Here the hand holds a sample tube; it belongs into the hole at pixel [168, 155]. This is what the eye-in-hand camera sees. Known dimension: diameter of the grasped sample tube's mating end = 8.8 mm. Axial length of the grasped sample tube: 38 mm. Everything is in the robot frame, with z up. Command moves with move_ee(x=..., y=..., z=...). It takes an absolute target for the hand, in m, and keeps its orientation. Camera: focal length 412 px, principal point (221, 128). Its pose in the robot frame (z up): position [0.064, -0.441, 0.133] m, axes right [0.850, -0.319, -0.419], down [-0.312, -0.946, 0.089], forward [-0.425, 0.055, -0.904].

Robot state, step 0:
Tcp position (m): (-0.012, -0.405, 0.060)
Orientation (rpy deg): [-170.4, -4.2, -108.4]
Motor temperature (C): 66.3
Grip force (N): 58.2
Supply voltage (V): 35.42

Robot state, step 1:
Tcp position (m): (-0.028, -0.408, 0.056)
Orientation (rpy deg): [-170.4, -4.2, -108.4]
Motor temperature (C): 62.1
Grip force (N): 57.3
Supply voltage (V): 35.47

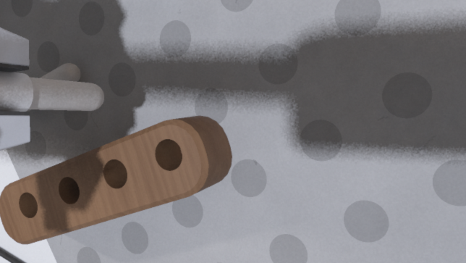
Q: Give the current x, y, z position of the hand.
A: (-0.028, -0.408, 0.056)
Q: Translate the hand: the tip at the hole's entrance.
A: move_ee(x=-0.015, y=-0.433, z=0.049)
